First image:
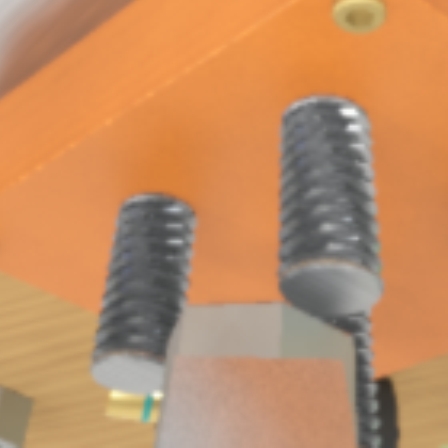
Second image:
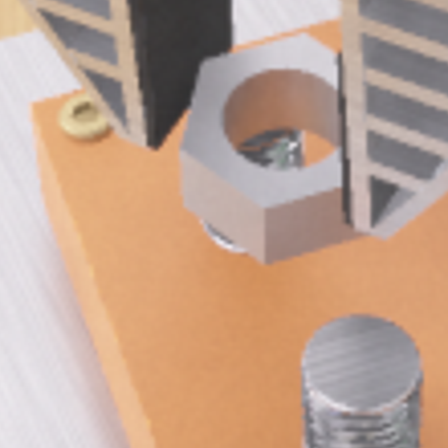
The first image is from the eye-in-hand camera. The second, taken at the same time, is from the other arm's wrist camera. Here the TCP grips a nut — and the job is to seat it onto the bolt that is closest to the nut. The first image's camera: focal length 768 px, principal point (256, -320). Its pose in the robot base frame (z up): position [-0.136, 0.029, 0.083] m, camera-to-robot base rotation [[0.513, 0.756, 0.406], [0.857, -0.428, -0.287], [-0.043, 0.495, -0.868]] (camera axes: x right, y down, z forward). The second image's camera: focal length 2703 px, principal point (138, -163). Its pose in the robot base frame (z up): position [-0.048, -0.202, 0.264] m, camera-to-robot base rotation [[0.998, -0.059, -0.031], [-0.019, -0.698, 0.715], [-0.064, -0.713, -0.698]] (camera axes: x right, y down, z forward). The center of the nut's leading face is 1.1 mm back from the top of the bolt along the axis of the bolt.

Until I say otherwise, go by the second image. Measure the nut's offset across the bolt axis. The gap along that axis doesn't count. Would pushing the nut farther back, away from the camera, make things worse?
No

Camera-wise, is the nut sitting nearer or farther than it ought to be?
nearer

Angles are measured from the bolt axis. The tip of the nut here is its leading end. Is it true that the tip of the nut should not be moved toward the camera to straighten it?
No

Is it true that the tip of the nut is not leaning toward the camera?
Yes

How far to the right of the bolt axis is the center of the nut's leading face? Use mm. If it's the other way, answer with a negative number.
4

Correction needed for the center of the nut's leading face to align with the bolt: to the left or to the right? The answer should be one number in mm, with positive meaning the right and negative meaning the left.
-4

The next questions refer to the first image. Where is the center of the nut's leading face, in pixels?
(258, 337)

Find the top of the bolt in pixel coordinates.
(330, 292)

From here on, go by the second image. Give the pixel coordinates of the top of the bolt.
(246, 103)

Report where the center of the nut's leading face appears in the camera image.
(285, 178)

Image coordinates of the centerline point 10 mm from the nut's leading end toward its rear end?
(285, 119)

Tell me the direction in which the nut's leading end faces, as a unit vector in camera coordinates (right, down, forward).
[0.05, 0.68, 0.73]

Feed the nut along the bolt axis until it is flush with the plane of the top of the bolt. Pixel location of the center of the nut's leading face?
(286, 184)

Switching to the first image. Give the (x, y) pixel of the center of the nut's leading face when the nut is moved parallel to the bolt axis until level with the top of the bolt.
(259, 325)

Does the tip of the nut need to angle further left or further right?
Further left
